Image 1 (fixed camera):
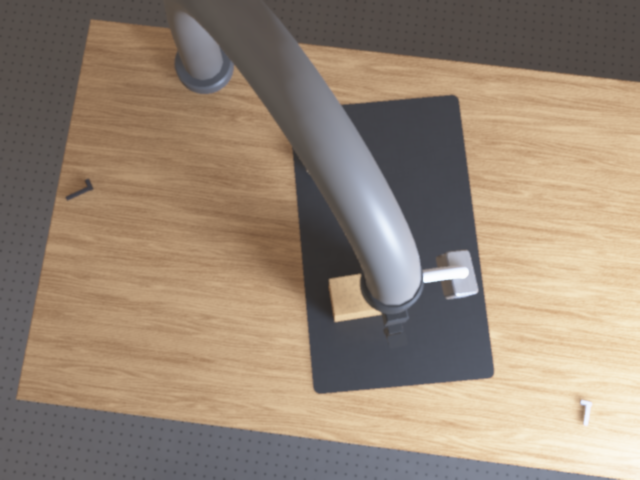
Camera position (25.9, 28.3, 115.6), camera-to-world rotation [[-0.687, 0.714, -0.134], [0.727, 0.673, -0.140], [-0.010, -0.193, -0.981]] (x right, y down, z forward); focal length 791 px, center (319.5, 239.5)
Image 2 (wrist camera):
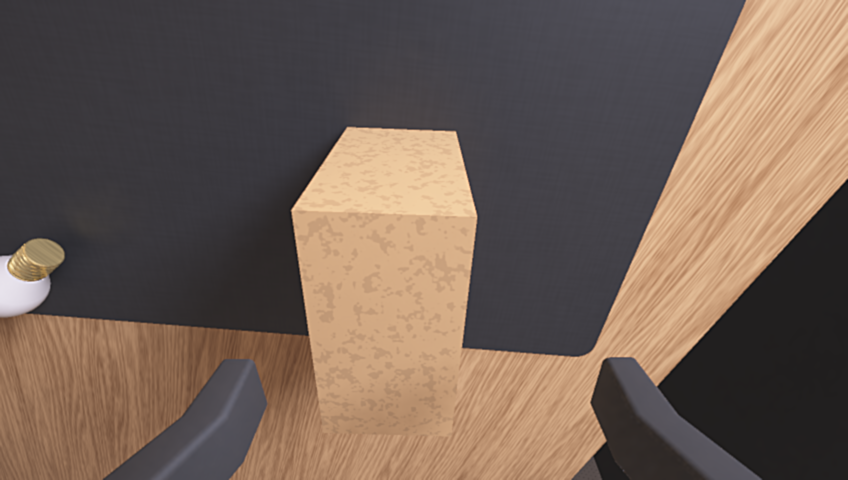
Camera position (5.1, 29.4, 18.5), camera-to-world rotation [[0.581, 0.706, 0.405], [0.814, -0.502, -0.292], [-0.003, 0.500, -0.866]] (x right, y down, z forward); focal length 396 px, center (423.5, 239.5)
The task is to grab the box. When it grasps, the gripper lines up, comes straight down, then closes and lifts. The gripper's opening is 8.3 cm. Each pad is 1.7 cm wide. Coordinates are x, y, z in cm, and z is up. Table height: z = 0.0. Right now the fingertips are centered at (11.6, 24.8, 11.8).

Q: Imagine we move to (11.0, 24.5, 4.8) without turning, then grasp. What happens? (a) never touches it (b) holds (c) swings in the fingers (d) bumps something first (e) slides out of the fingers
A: b

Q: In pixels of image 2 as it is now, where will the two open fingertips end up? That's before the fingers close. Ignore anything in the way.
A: (308, 234) and (517, 232)
